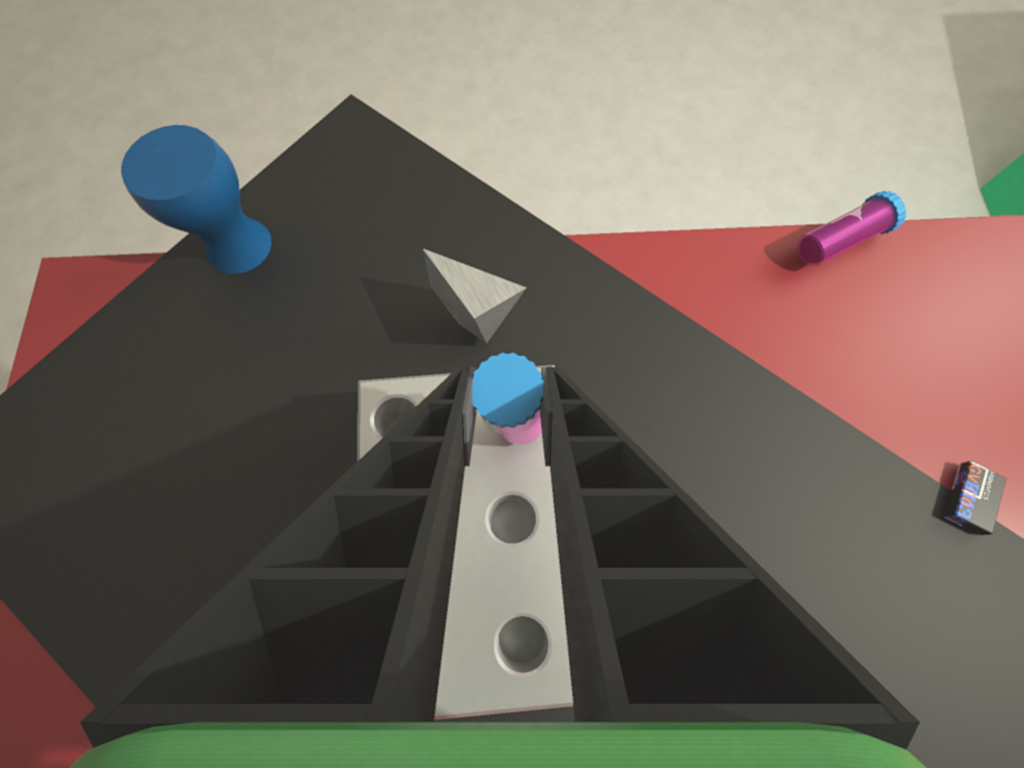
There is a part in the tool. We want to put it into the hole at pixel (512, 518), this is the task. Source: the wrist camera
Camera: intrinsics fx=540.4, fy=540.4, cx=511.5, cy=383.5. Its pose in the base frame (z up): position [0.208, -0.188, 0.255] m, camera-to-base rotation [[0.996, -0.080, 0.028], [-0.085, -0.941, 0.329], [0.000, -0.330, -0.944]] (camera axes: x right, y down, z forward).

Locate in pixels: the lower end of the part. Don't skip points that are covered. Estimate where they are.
(521, 422)

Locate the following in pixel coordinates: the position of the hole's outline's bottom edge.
(512, 543)

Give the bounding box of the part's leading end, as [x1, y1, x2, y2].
[501, 403, 541, 443]

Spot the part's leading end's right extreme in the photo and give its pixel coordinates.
(541, 422)

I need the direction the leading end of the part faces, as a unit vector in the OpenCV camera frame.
[0.10, 0.26, 0.96]

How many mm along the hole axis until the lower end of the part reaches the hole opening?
Can't tell exactly from nearly end-on: probably 3 to 26 mm. A look from the side would settle it.

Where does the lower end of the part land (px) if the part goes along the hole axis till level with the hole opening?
(521, 427)

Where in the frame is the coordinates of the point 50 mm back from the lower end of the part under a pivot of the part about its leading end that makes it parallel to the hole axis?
(524, 379)

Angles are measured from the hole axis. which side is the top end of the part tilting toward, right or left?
left

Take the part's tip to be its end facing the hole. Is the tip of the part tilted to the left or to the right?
The tip is tilted to the right.

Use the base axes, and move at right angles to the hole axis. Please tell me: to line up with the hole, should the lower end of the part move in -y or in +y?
-y

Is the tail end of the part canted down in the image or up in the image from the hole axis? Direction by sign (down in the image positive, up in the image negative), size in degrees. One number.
4

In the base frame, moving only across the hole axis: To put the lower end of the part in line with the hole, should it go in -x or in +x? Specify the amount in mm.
-x, 6.6 mm

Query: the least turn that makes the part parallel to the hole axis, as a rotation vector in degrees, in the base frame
[-3, 6, 0]

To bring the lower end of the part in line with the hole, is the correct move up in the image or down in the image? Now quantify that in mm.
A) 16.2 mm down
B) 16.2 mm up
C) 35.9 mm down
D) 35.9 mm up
C

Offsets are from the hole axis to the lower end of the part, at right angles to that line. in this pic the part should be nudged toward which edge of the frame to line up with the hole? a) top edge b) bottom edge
b

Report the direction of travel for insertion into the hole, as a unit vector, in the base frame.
[0.00, 0.00, -1.00]

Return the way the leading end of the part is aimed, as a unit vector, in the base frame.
[0.11, 0.06, -0.99]
